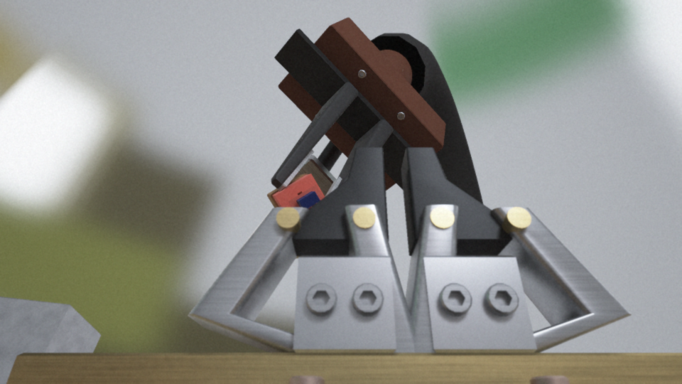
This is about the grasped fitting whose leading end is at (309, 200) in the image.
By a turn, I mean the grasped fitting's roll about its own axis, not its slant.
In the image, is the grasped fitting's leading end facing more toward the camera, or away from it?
toward
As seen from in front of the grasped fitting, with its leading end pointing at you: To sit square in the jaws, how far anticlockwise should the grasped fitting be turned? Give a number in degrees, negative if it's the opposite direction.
15
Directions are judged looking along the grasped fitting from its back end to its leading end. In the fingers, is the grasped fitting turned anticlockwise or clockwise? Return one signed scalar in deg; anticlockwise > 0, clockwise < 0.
15
